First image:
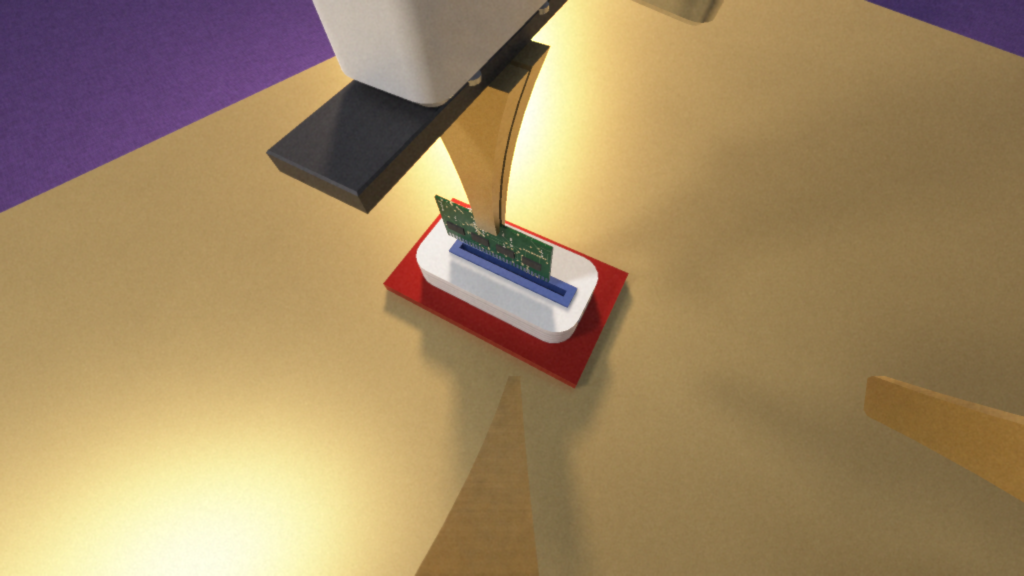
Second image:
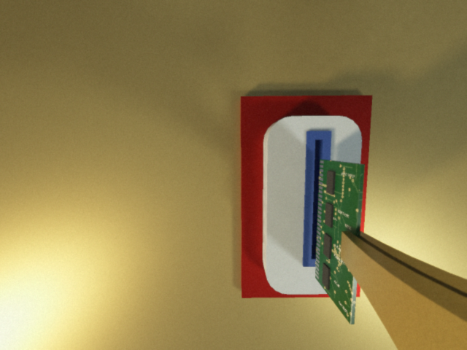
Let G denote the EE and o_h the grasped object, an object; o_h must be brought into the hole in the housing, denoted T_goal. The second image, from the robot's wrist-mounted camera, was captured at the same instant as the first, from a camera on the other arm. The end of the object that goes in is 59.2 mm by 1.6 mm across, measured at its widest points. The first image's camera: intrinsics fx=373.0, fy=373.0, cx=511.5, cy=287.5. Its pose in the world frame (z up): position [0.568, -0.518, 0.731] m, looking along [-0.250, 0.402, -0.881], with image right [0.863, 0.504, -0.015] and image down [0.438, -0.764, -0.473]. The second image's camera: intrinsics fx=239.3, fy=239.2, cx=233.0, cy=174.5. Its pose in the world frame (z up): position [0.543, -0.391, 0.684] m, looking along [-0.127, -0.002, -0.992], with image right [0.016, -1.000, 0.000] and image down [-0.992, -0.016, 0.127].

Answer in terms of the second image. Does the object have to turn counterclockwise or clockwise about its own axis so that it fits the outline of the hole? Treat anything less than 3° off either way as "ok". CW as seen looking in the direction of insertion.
ok
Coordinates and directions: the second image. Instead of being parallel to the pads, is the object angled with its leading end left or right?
Left
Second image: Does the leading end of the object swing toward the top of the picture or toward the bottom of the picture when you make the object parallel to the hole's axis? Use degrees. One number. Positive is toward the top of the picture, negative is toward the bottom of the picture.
0
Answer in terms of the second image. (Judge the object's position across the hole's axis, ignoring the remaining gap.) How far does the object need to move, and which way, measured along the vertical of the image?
8.2 mm toward the top
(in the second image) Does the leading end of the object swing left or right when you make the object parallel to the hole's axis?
Right
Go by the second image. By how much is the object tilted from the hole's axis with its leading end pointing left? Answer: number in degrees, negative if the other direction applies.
4
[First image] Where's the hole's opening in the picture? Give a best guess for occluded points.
(511, 268)
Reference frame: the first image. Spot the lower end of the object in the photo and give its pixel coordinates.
(497, 256)
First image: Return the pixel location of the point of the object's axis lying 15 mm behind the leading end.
(494, 241)
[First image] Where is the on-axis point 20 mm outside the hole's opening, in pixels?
(510, 246)
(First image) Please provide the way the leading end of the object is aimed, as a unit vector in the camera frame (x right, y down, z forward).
[0.04, 0.41, 0.91]
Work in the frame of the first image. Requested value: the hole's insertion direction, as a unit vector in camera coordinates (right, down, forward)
[0.01, 0.47, 0.88]
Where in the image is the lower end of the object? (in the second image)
(318, 220)
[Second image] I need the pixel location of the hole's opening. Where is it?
(316, 201)
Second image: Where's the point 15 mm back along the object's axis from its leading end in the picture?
(333, 230)
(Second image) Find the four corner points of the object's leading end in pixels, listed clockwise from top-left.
(319, 161), (323, 161), (318, 275), (314, 275)
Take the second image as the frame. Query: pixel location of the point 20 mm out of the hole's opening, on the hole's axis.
(333, 212)
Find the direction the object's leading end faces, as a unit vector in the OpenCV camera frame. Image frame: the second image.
[-0.07, -0.12, 0.99]
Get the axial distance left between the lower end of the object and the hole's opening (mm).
4.5
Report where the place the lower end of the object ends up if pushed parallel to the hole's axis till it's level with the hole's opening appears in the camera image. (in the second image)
(315, 217)
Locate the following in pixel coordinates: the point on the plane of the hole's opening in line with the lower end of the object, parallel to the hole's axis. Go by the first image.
(497, 261)
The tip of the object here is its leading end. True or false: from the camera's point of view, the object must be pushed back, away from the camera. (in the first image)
False
